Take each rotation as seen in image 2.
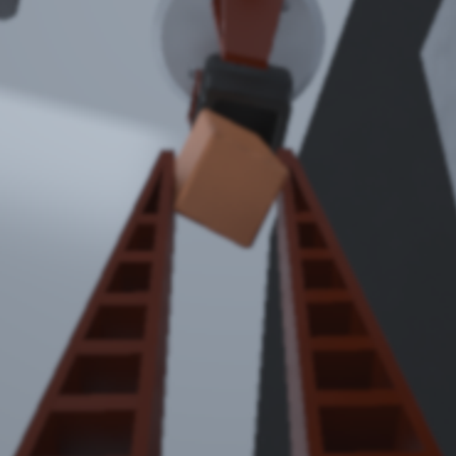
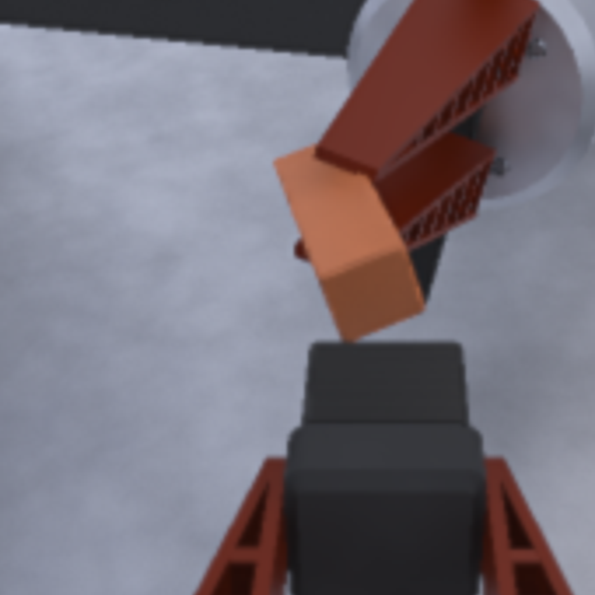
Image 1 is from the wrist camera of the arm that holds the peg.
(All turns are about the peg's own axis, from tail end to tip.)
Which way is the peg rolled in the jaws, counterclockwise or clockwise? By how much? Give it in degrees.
counterclockwise, 28 deg
